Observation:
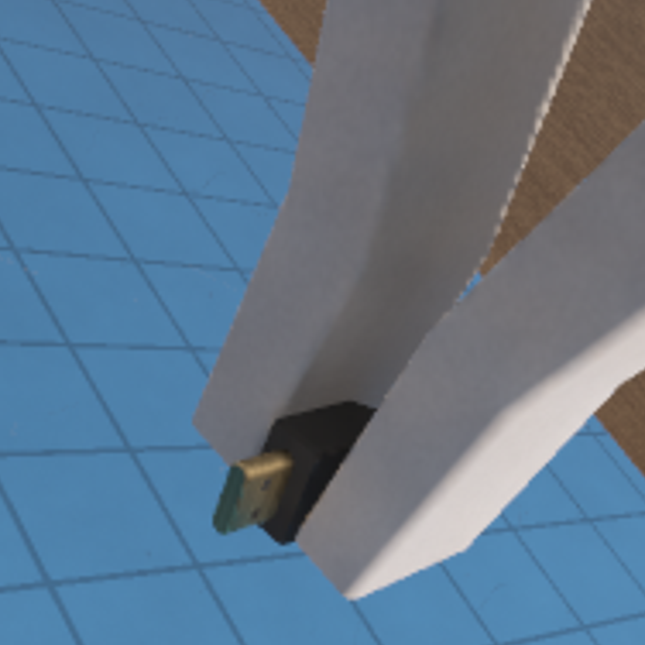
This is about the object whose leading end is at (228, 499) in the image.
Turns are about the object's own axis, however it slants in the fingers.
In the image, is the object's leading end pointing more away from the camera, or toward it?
toward

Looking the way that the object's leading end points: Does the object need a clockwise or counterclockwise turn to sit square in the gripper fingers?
counterclockwise

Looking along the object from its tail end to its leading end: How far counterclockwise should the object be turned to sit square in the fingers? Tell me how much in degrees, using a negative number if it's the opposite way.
9

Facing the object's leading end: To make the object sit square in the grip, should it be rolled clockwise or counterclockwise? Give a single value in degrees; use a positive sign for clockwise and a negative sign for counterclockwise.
9
